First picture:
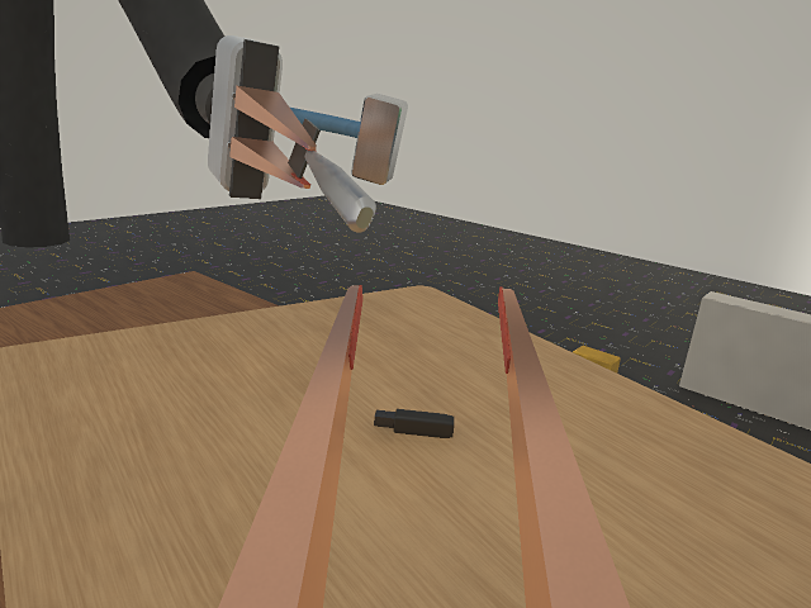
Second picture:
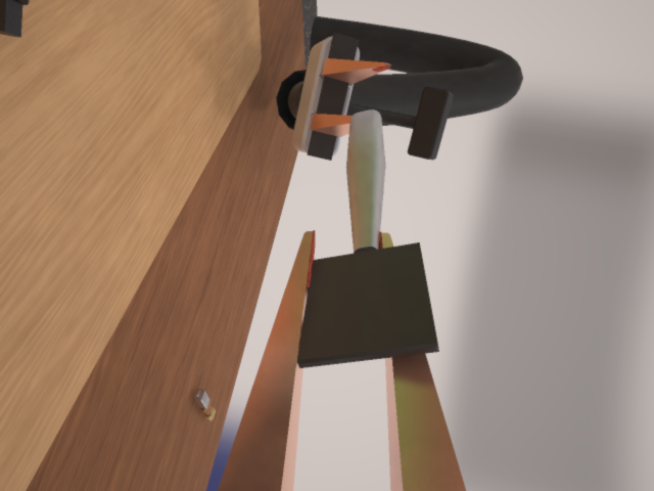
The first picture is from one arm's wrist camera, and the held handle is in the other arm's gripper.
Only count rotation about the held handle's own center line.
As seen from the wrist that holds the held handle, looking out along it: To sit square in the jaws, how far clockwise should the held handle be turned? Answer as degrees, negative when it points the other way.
13
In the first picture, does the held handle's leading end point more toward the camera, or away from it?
Toward
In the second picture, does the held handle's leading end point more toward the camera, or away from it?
Away
